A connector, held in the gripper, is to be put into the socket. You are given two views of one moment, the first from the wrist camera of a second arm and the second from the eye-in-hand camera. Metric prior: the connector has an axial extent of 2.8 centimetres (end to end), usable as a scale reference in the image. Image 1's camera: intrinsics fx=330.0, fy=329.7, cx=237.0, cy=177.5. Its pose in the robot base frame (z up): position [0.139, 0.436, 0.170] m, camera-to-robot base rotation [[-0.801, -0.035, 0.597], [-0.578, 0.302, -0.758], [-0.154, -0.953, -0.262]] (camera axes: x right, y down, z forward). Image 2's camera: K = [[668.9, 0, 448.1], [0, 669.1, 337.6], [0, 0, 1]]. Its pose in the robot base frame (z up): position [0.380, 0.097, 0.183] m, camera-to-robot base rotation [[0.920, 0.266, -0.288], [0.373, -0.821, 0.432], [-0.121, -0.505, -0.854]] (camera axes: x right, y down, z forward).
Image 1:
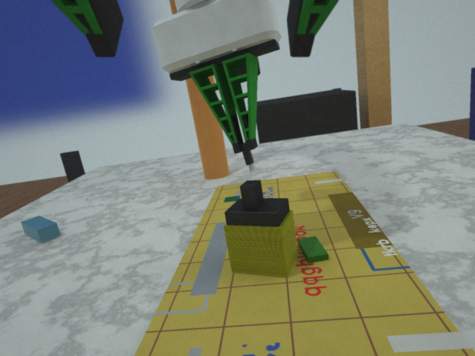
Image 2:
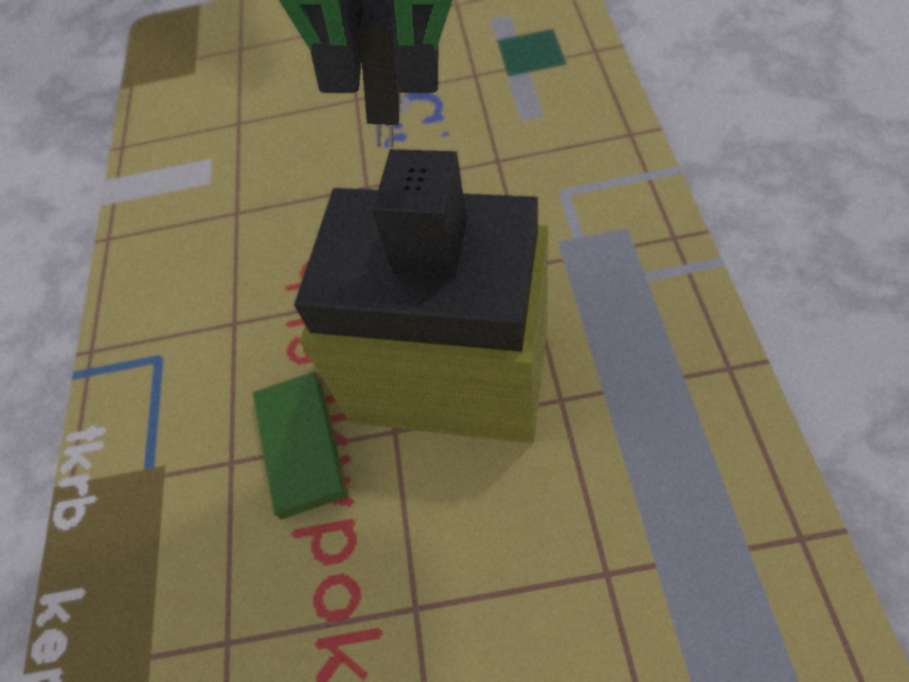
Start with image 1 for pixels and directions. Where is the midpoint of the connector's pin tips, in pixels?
(252, 170)
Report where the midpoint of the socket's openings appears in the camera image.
(250, 182)
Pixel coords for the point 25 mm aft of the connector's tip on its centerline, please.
(244, 146)
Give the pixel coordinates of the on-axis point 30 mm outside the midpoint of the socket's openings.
(245, 153)
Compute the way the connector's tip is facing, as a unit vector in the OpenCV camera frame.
[0.30, 0.94, 0.18]
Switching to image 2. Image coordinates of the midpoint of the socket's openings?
(415, 178)
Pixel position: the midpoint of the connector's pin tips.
(385, 136)
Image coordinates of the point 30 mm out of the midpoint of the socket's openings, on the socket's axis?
(387, 58)
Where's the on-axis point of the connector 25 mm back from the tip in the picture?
(379, 26)
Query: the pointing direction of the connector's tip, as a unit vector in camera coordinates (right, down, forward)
[-0.04, 0.47, 0.88]
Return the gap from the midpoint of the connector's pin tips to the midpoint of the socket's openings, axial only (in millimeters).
12.3 mm
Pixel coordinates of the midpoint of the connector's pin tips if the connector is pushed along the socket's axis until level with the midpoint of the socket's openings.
(397, 179)
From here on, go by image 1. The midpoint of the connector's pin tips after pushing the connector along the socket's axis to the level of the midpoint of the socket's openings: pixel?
(254, 182)
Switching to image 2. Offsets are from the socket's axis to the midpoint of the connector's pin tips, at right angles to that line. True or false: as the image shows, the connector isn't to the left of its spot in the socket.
False
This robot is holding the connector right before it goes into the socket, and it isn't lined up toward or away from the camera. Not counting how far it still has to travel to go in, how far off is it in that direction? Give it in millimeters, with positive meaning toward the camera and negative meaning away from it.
-1.0 mm
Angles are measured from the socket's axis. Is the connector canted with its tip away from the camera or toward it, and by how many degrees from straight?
Tip away from the camera, 4°
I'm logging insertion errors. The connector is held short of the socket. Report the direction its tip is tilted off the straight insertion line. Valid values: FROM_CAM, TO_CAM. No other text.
FROM_CAM
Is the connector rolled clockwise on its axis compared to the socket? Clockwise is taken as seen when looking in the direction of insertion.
No
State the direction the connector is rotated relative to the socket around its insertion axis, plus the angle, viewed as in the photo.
counterclockwise, 9°
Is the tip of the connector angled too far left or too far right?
Too far left
